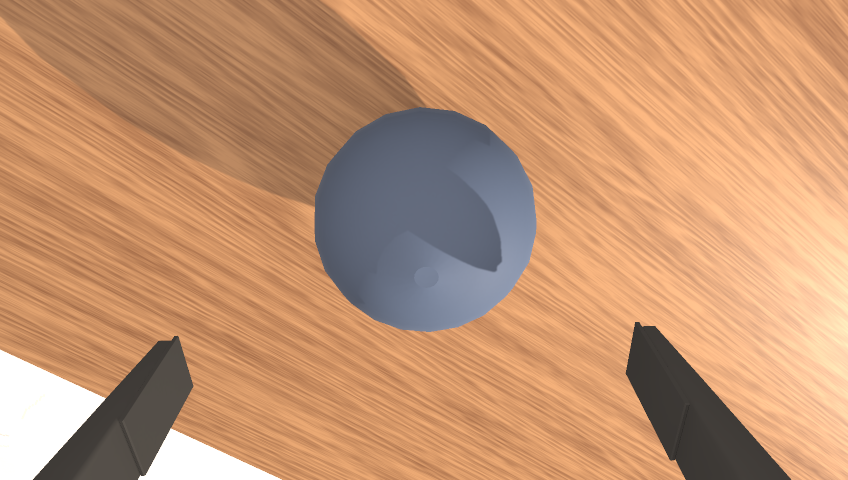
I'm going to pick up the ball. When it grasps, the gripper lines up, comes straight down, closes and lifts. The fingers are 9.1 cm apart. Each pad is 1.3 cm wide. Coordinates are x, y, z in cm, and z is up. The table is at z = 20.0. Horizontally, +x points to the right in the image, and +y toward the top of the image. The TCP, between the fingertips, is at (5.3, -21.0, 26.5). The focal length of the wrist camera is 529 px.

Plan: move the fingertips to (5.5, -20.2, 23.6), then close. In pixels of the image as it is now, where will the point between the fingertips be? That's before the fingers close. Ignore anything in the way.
(419, 251)

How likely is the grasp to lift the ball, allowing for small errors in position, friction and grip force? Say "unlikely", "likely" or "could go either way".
could go either way
